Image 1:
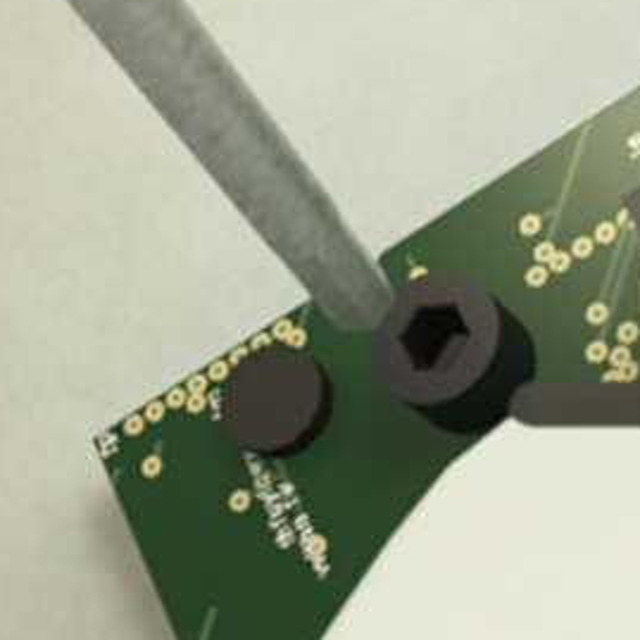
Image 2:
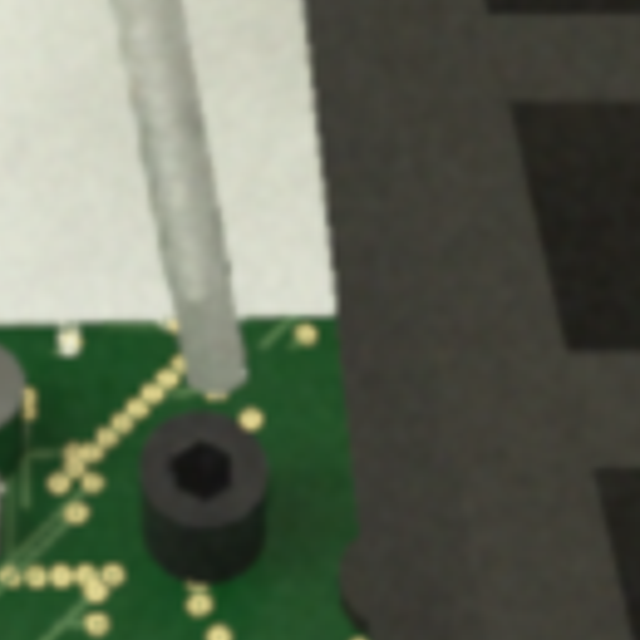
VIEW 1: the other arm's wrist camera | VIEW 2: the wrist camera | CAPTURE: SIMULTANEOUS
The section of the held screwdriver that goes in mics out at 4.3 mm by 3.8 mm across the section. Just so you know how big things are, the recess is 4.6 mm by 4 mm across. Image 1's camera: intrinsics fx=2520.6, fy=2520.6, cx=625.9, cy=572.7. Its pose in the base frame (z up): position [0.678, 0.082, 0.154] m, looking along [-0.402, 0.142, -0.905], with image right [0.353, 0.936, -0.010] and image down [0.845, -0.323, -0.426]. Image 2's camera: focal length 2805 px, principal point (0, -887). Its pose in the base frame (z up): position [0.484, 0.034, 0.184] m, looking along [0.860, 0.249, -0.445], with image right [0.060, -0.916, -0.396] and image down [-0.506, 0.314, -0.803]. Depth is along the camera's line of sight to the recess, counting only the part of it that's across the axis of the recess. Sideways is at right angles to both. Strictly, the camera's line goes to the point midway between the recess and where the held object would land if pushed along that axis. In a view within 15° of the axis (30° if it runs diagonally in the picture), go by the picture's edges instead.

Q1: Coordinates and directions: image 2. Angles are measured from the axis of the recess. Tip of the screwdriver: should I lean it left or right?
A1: Left.
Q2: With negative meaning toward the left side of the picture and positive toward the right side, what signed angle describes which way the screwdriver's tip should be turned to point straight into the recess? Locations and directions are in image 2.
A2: -7°
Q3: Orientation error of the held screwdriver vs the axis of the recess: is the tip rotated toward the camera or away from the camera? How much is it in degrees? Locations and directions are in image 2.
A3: away, 1°
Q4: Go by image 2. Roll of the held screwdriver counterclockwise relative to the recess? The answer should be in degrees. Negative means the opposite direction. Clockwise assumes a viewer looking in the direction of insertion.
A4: 0
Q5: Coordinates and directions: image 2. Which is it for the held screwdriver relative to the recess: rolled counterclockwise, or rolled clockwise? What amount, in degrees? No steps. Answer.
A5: 0°
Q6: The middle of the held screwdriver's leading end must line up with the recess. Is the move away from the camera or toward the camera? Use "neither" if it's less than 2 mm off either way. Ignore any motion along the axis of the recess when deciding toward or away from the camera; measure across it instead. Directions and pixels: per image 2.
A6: neither
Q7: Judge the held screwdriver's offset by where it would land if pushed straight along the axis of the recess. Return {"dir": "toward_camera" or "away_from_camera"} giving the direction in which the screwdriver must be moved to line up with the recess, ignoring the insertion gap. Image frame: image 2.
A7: {"dir": "toward_camera"}
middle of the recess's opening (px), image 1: (433, 336)
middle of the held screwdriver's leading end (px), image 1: (362, 302)
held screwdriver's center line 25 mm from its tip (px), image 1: (192, 84)
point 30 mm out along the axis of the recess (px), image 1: (188, 129)
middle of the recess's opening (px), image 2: (203, 468)
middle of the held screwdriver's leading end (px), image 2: (216, 371)
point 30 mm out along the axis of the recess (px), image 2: (202, 157)
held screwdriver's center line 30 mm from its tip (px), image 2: (155, 52)
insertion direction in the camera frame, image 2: [0.04, 0.87, 0.48]
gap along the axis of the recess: 8.8 mm
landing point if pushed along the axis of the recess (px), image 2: (216, 457)
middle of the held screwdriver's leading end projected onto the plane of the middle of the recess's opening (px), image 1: (425, 354)
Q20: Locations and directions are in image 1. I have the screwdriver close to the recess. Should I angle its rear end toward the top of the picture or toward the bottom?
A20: Bottom
